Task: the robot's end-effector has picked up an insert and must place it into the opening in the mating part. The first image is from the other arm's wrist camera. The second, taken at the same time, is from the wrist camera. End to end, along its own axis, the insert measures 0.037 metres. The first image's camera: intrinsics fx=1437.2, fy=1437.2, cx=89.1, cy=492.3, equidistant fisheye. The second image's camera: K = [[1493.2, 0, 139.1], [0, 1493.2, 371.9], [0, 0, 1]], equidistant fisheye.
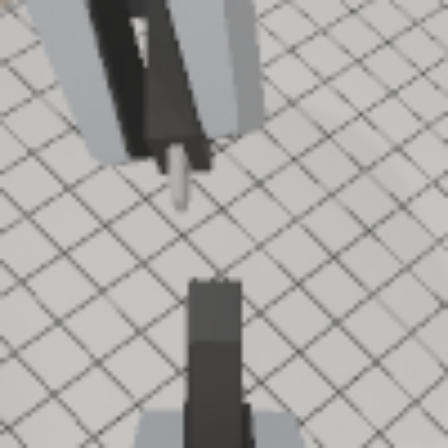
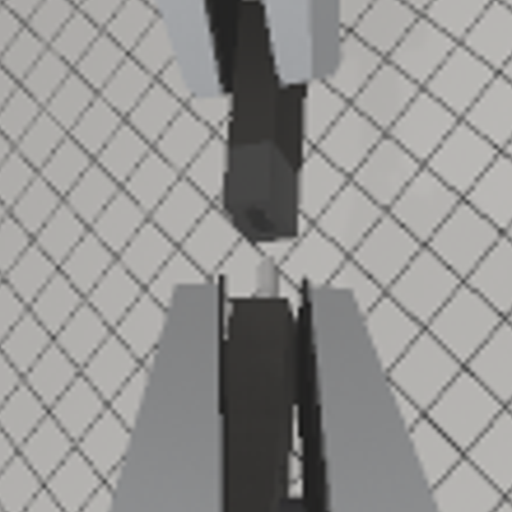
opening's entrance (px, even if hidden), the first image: [213, 295]
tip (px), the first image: [179, 206]
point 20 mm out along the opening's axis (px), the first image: [211, 138]
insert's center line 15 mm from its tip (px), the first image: [178, 90]
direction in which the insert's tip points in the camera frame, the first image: [-0.02, 0.97, -0.25]
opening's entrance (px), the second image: [259, 221]
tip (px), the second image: [270, 262]
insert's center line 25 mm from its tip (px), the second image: [252, 485]
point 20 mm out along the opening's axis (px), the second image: [245, 385]
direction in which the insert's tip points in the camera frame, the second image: [0.11, -0.91, 0.39]
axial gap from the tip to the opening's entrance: 8 mm
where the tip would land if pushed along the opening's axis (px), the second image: [275, 194]
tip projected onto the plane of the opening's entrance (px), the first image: [179, 276]
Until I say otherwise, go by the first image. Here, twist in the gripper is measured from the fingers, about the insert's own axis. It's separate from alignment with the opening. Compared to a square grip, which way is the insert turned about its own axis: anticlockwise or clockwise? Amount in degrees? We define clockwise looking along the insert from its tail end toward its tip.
Hard to tell from this view: somewhere between 20° clockwise and 21° anticlockwise. I'd look again from closer, or from another side.
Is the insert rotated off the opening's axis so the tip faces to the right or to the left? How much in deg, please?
0°
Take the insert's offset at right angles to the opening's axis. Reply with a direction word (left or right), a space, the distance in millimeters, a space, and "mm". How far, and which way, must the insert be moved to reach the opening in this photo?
right 4 mm
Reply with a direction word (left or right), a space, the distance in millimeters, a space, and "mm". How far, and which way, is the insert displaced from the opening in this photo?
left 4 mm
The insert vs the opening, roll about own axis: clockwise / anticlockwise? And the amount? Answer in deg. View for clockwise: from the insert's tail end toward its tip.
Unclear from this view: somewhere between 37° clockwise and 4° anticlockwise. I'd look again from closer, or from another side.
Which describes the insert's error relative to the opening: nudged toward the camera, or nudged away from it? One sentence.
It's nudged toward the camera.
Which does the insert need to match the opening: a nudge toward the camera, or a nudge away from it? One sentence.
It needs a nudge away from the camera.
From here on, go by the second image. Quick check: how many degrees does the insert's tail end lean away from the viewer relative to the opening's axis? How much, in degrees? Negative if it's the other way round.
0
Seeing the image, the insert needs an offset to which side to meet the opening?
The left
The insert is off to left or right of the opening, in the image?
Right
